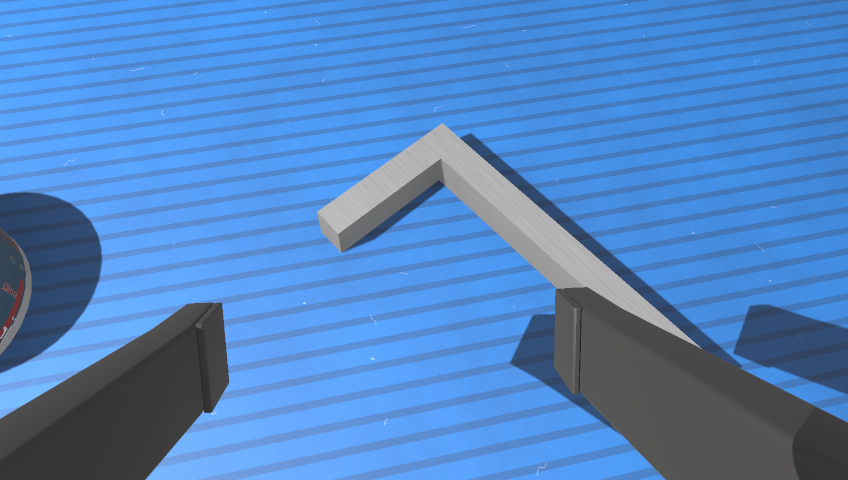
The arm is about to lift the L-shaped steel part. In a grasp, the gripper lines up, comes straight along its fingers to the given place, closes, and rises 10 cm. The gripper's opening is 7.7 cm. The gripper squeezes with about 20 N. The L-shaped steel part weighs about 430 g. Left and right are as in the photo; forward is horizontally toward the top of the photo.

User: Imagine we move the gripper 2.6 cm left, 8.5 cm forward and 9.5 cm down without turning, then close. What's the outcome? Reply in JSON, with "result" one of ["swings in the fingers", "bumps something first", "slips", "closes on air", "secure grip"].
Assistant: {"result": "slips"}

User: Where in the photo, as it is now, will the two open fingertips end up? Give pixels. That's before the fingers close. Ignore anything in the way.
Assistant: [248, 227] and [427, 221]

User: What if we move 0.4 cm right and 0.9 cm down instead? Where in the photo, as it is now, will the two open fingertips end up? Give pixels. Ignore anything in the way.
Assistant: [250, 354] and [562, 340]

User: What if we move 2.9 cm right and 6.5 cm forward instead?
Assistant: [364, 124] and [631, 117]
